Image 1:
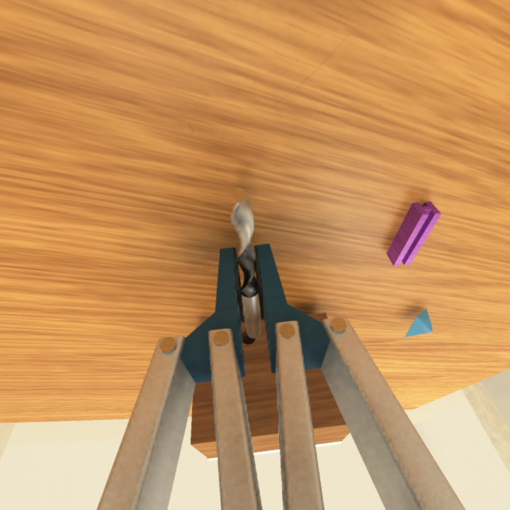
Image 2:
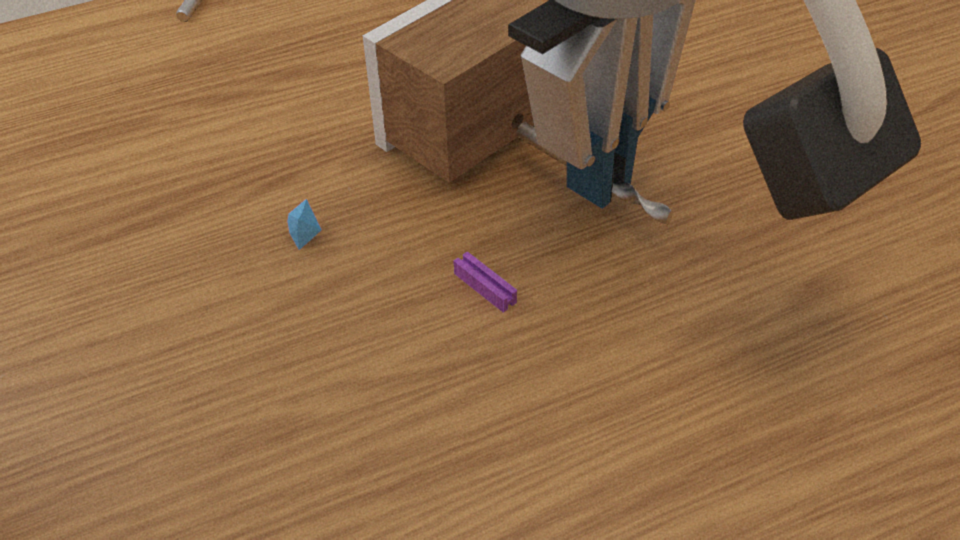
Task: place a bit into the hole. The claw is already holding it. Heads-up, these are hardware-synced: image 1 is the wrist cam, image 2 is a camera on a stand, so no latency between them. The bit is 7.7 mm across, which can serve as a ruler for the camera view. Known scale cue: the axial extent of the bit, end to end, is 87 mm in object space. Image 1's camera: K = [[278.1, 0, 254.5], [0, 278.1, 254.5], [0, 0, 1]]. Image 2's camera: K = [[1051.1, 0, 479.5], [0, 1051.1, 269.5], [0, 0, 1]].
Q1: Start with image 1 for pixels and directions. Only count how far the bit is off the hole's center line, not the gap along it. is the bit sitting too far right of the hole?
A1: yes
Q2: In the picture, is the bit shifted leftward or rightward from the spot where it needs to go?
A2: It's shifted rightward.
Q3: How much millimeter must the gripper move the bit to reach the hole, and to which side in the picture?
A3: 3.3 mm to the left
